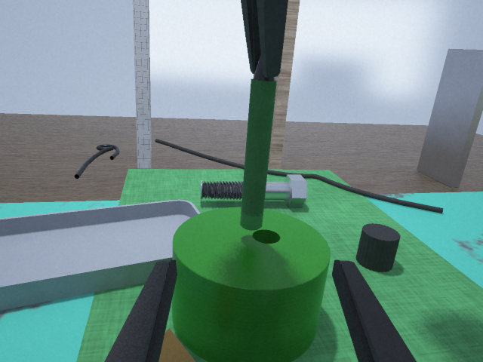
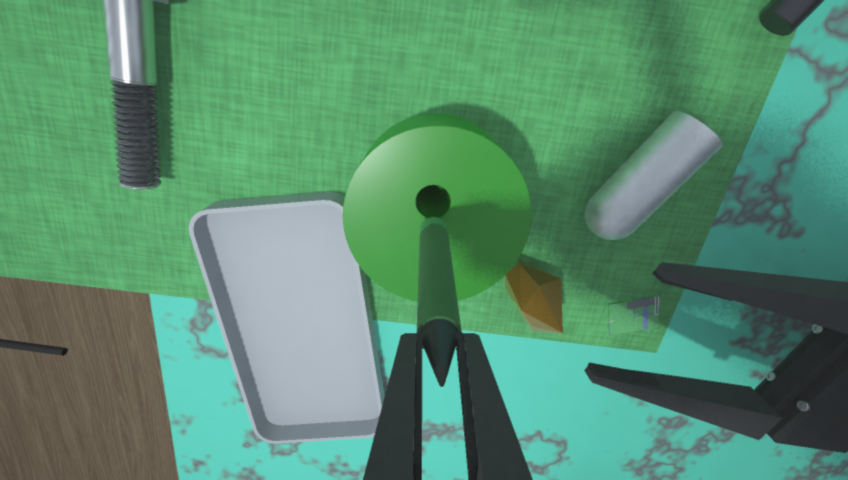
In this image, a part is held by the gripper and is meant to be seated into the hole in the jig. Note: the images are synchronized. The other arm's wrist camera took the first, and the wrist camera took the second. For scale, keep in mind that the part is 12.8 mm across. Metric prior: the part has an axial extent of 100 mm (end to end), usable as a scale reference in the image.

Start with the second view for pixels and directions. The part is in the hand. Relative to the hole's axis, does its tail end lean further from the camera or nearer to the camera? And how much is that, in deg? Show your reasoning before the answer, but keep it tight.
If it were straight, the part would be seen about 21° from end-on
It's seen about 21° from end-on
Its tail end leans 21 - 21 = 0°
Answer: 0°
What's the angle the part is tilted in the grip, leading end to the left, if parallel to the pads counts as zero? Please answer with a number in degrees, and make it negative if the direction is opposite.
0
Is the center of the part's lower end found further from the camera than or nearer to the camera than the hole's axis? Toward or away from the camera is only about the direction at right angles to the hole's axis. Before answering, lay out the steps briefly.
The second view: leading end at (433, 229), hole at (433, 202)
The first view: leading end at (250, 225), hole at (266, 236)
Let g be the gap along the axis, d the offset away from the second view's camera, and s the offset to the right in the second view
s ≈ -0.5 mm
In the second view it looks 12.6 mm out along the axis: 0.3 g + 0.95 d = 12.6
In the first view it looks 4.8 mm out along the axis: 0.87 g - 0.24 d - 0.42 s = 4.8
Solving: g = 8.2 mm, d = 10.7 mm
Answer: further
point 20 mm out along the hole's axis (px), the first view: (269, 205)
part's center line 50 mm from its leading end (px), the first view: (258, 141)
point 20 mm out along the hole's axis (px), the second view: (434, 216)
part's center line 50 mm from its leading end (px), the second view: (436, 281)
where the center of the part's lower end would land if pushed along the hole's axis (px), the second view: (433, 223)
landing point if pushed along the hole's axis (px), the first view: (249, 238)
